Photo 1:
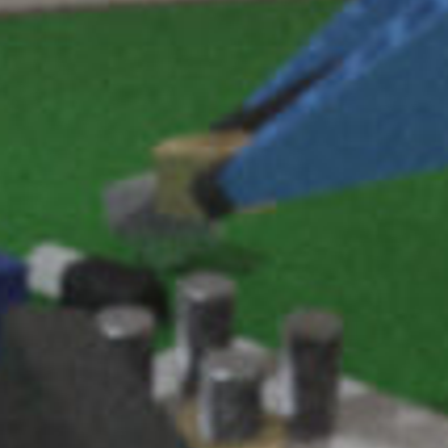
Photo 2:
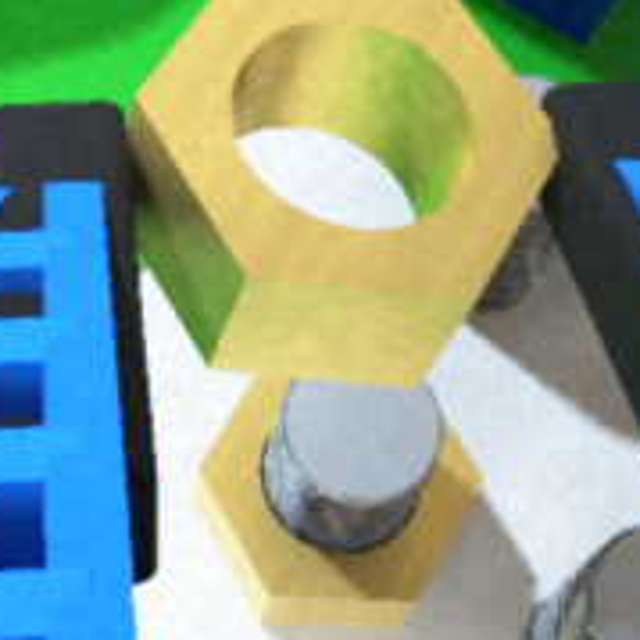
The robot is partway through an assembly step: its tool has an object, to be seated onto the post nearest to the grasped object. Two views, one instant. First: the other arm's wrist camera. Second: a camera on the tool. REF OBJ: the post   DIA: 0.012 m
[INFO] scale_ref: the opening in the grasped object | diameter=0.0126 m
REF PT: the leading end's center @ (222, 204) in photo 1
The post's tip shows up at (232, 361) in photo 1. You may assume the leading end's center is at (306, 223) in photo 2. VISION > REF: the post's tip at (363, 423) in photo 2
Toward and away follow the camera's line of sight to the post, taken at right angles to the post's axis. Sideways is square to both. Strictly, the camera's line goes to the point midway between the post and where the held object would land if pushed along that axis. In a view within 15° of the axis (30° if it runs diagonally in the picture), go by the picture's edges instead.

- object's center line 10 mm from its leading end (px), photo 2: (352, 122)
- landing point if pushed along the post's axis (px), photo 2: (259, 403)
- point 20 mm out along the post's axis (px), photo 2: (407, 322)

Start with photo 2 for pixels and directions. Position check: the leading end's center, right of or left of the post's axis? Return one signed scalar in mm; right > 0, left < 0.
-7.3
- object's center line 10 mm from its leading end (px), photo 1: (216, 143)

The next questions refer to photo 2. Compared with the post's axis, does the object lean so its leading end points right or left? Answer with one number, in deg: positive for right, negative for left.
-5

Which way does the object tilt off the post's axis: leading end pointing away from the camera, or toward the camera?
toward

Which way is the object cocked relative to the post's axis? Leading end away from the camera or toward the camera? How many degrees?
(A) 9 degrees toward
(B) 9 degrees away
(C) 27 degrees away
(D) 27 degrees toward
A
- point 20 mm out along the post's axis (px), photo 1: (235, 255)
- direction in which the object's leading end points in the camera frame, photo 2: [-0.14, 0.55, 0.82]
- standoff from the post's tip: 31.6 mm
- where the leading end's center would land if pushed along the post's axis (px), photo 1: (219, 378)

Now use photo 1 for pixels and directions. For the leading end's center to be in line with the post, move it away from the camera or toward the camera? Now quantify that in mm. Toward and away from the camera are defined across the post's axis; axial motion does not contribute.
away, 7.0 mm

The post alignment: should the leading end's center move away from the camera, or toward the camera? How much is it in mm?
away, 7.0 mm

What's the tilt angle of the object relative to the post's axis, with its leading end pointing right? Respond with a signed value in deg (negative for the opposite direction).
+6

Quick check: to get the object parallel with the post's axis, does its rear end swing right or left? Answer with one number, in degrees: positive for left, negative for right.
-6

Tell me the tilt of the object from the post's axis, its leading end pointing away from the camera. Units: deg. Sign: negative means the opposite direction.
-9
